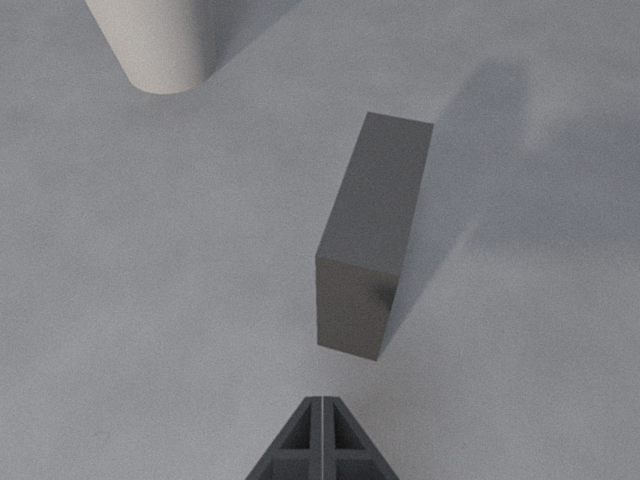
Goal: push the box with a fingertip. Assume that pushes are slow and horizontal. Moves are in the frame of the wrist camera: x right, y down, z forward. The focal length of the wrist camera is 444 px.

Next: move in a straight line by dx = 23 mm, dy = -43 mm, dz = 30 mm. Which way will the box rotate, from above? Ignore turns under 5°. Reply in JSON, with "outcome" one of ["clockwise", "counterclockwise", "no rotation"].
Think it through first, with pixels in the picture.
The push goes from (322, 425) to (395, 247).
In the picture, it goes mostly up.
The center of mass is at (372, 241). Projected to the push's height, it's at (379, 196).
The push's line passes right of the center of mass.
Pushing up, right of the center of mass, turns it counterclockwise.
Answer: {"outcome": "counterclockwise"}

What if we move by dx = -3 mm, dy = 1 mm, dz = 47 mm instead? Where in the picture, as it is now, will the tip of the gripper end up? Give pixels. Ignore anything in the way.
(312, 370)

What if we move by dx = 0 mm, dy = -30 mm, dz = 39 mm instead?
(321, 283)

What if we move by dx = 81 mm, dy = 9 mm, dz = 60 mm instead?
(535, 383)
